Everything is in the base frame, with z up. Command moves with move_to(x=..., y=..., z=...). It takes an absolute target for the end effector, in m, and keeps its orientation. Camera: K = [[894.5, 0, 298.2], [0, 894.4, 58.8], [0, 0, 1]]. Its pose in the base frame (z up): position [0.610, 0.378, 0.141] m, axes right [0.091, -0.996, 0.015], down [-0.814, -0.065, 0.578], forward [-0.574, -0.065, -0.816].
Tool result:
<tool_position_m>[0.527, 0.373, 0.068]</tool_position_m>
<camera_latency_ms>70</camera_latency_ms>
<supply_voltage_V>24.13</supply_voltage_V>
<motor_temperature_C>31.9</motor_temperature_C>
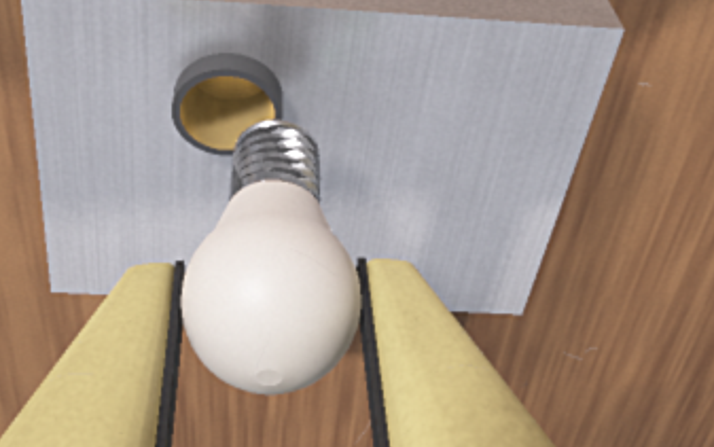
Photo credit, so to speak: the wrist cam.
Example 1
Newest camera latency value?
70 ms
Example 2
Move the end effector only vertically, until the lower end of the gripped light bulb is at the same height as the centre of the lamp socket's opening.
move_to(x=0.527, y=0.373, z=0.060)
